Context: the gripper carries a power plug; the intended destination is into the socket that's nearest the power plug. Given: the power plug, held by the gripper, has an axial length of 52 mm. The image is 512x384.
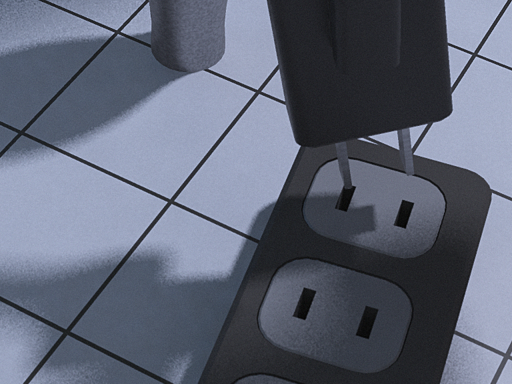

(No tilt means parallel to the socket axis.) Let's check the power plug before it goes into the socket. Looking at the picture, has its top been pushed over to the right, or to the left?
Left
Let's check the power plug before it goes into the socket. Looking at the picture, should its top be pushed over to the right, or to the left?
Right
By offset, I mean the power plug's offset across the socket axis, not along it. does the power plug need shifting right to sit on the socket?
yes
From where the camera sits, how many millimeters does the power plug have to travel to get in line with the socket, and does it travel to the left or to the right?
0.7 mm, to the right
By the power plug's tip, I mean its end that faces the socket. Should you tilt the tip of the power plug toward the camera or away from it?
away
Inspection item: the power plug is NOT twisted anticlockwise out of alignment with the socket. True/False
False
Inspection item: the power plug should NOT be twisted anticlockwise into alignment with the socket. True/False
True
